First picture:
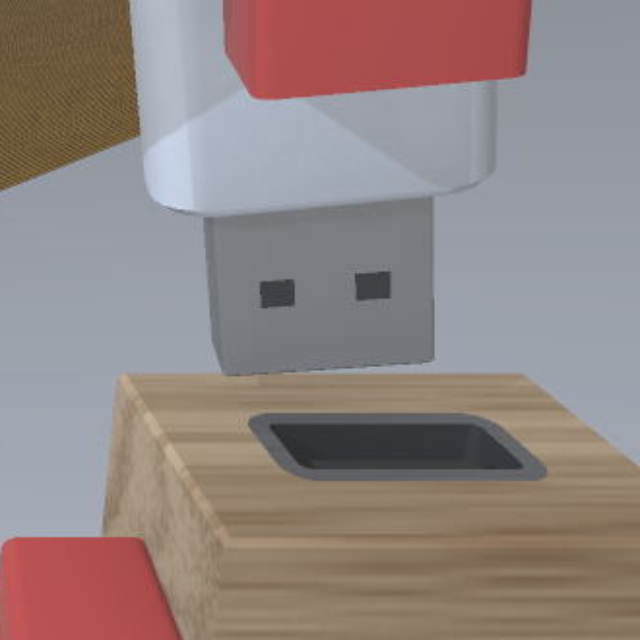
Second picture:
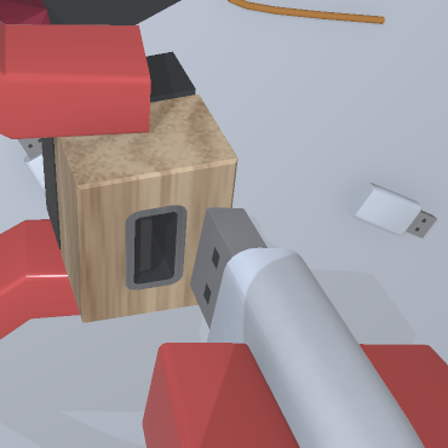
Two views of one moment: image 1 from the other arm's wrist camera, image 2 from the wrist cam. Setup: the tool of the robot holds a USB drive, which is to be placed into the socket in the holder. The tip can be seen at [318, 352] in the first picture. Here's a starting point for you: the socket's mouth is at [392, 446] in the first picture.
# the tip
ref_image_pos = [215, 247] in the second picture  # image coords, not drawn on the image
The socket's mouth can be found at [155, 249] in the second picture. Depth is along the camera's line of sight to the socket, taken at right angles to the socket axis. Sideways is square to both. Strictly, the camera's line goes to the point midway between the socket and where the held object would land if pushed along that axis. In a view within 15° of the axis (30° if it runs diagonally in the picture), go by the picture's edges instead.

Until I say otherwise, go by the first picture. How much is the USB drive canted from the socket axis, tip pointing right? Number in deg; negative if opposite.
8
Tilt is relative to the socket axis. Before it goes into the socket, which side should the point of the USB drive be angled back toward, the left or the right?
It should be angled back toward the left.
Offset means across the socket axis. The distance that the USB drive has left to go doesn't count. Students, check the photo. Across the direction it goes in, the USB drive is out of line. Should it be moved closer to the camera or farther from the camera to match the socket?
Closer
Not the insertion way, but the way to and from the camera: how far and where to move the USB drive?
4.8 mm closer to the camera
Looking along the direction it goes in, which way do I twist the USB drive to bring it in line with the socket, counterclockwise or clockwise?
Twist it 10° counterclockwise.
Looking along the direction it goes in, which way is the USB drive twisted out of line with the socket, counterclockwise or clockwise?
It's twisted 10° clockwise out of line.
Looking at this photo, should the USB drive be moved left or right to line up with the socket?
It should be moved right.
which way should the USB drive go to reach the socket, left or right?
right
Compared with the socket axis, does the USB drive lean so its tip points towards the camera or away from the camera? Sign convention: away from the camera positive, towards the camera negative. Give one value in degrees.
9
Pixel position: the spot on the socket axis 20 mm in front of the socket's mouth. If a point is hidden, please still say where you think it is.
[447, 115]
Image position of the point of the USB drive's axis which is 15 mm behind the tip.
[310, 131]
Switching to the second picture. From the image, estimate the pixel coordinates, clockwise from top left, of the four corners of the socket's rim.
[134, 218], [177, 210], [173, 278], [133, 284]
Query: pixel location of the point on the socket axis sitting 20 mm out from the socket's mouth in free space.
[214, 385]
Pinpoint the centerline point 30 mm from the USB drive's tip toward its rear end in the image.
[318, 445]
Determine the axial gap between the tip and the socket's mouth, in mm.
2.8 mm
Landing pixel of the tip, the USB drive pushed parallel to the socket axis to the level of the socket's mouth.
[207, 230]
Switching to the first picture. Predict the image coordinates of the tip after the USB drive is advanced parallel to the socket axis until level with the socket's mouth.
[312, 392]
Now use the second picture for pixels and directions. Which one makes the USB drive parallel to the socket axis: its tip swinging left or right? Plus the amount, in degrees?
0 deg
